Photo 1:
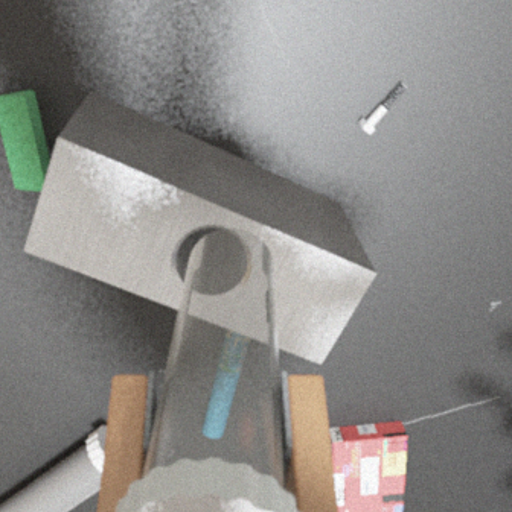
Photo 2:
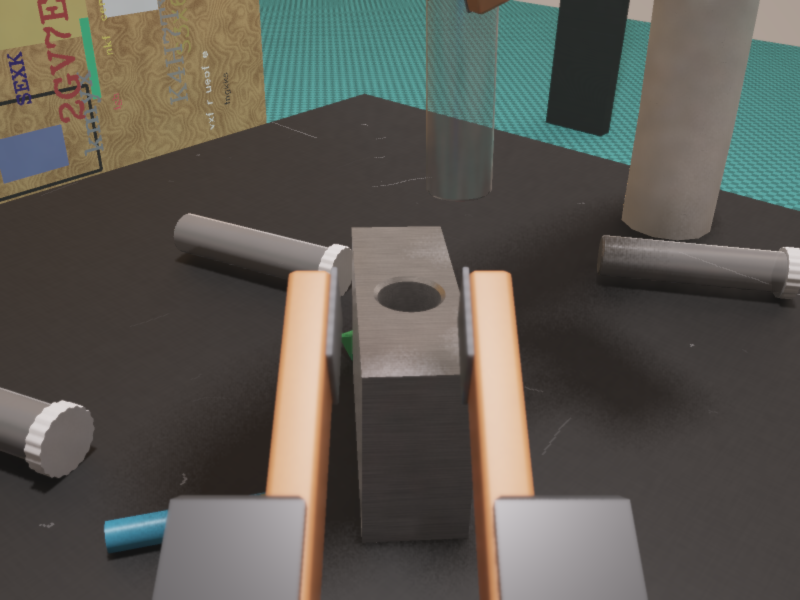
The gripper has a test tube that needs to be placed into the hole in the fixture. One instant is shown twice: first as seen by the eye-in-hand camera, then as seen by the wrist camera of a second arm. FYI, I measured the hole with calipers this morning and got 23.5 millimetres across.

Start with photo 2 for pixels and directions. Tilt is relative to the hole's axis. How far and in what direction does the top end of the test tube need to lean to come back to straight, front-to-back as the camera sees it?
3° toward the camera
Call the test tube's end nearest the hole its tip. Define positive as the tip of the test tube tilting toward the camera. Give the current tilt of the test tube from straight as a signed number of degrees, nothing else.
3
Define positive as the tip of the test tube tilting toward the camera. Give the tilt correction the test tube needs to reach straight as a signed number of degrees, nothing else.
-3
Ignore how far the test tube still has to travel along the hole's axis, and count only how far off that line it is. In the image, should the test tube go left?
Yes
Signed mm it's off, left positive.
-15.7 mm
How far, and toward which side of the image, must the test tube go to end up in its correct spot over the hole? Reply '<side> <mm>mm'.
left 15.7mm
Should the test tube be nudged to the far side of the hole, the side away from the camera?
No
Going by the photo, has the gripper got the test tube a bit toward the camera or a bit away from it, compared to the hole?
A bit away from the camera, 4.2 mm.
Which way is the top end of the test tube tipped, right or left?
It's tipped left.
